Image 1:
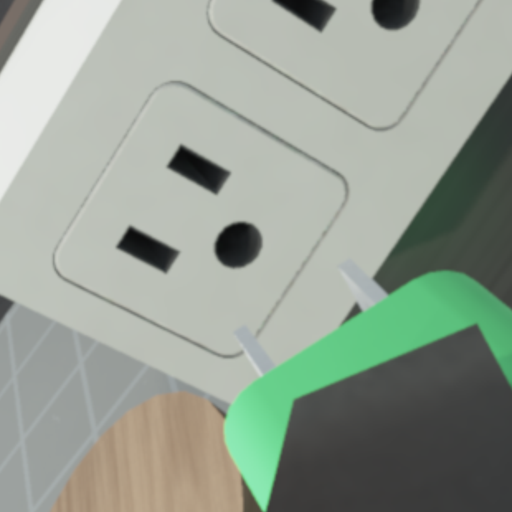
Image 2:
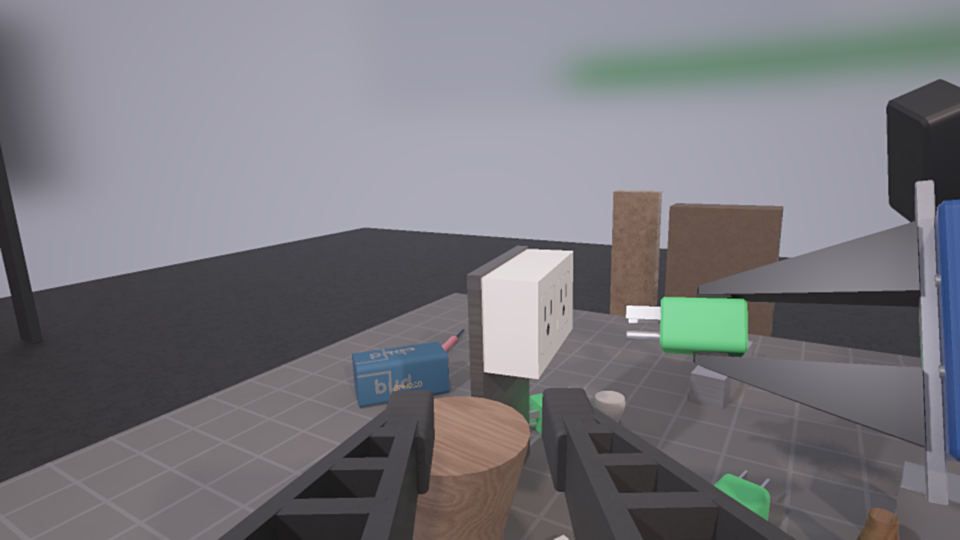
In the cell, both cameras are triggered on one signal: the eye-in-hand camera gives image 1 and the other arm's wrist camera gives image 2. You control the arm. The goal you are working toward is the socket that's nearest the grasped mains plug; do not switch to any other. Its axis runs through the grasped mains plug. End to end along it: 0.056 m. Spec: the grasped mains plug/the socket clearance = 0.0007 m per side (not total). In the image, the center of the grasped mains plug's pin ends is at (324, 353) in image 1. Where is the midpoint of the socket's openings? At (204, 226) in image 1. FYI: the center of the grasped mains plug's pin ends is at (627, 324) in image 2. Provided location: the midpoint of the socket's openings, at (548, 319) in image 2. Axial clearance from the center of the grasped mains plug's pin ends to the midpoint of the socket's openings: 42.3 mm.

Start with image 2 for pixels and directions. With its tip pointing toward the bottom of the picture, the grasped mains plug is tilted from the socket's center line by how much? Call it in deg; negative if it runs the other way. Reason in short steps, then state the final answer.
Tip at (627, 324)
50 mm back along its center line: (731, 328)
If it were straight, that would be at (731, 333)
The difference has a component of 4.9 px toward the top of the picture
At about 2.03 px/mm, that's 4.9 / 2.03 = 2.4 mm
Its tail end leans asin(2.4 / 50) = 3° that way, so its tip points toward the bottom of the picture
Answer: 3
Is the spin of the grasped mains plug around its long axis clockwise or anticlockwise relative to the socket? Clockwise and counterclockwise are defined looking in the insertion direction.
Clockwise
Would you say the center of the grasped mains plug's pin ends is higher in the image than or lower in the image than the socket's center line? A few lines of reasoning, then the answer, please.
Tip at (627, 324), socket at (548, 319)
Gap along the axis ≈ 42.3 mm
Pushed straight in, it lands at (548, 317)
Its miss has a component of 2.2 px toward the top of the picture
Scale that way ≈ 1.81 px/mm
Offset = 2.2 / 1.81 = 1.2 mm
Answer: Higher
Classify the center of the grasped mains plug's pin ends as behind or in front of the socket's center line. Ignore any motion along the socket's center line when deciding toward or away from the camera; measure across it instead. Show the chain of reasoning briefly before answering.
Image 2: tip at (627, 324), socket at (548, 319)
Image 1: tip at (324, 353), socket at (204, 226)
Let g be the gap along the axis, d the offset away from image 2's camera, and s the offset downward in image 2
s ≈ -1.2 mm
In image 2 it looks 41.4 mm out along the axis: 0.97 g + 0.24 d = 41.4
In image 1 it looks 1.3 mm across the axis (right is positive): 1.0 d + 0.03 s = 1.3
Solving: g = 42.3 mm, d = 1.3 mm
Answer: Behind
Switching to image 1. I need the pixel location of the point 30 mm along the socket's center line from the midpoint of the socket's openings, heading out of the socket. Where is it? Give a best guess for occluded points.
(281, 320)
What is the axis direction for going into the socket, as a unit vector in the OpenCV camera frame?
[-0.25, -0.38, 0.89]
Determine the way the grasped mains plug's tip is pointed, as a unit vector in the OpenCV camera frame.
[-0.21, -0.35, 0.91]
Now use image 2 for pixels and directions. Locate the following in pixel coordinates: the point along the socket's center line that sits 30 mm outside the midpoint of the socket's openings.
(603, 324)
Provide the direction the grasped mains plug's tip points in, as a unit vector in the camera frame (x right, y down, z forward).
[-0.93, -0.01, 0.36]
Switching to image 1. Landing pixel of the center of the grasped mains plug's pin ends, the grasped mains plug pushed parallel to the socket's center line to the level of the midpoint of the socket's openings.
(206, 213)
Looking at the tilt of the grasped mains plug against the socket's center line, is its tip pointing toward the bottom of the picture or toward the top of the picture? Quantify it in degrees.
Down, 2 degrees
